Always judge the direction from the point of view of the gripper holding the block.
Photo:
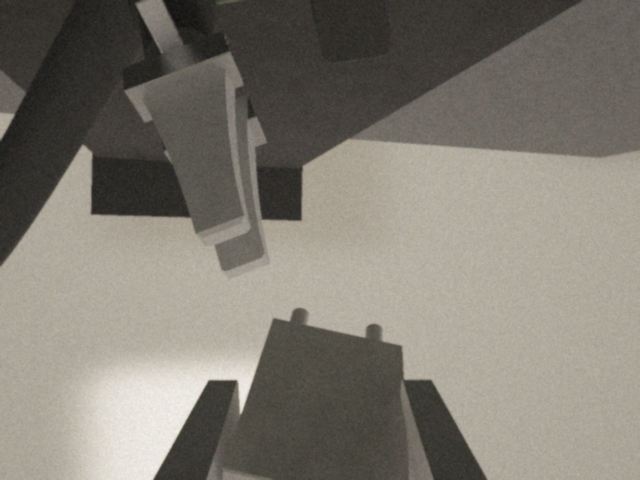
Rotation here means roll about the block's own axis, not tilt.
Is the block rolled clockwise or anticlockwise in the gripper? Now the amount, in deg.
clockwise, 10.1°

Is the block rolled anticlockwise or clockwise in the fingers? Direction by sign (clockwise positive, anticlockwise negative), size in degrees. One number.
10.1
